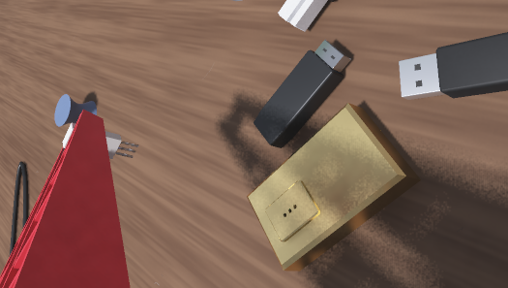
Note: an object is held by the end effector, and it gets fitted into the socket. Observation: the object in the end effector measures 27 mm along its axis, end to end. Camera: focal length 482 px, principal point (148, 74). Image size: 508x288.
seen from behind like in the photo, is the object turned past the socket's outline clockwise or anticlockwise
anticlockwise
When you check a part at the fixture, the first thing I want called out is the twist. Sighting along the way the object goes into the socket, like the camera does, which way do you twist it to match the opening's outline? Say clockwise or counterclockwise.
clockwise
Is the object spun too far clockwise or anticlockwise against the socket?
anticlockwise
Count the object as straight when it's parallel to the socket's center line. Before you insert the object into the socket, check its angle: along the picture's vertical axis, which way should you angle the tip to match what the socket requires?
Up
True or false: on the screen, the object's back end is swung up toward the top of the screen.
True
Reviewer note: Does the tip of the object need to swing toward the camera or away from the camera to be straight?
The tip needs to swing 10.0° away from the camera.
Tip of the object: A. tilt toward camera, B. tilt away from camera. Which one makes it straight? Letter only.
B
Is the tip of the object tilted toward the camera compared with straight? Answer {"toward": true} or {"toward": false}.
{"toward": true}
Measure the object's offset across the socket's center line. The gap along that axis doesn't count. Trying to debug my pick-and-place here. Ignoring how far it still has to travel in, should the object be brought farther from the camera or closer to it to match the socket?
Closer
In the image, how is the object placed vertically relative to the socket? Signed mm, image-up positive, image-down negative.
+11 mm
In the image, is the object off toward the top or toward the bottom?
Top
